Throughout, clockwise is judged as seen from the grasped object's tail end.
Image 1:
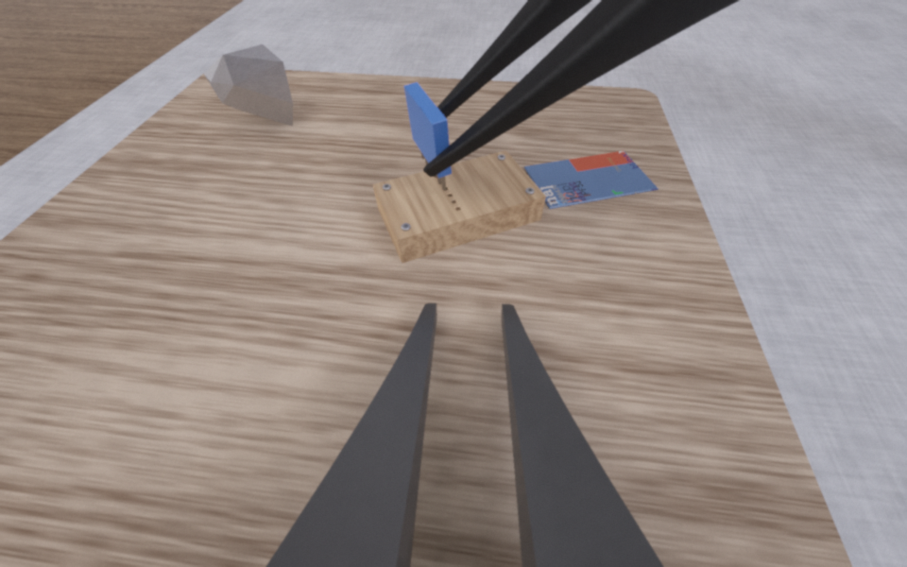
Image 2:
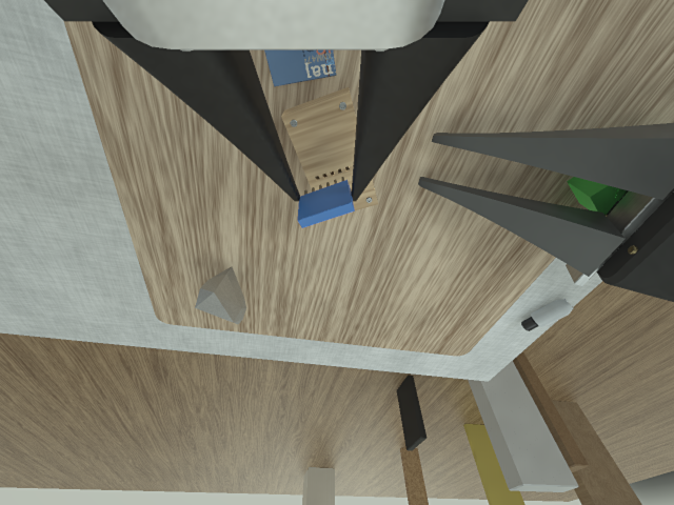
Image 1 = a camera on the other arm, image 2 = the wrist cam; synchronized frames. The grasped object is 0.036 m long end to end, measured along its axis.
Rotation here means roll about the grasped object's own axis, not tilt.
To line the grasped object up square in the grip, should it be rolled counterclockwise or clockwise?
Clockwise

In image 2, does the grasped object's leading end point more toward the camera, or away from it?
Away

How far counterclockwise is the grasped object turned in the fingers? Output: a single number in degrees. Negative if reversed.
19
